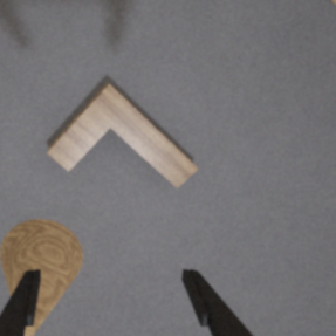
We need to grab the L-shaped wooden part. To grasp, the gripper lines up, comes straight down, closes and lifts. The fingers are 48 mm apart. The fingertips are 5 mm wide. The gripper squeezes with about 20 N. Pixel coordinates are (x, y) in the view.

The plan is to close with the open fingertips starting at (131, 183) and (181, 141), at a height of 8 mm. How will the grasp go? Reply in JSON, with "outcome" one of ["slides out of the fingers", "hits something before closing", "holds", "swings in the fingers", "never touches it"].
{"outcome": "holds"}
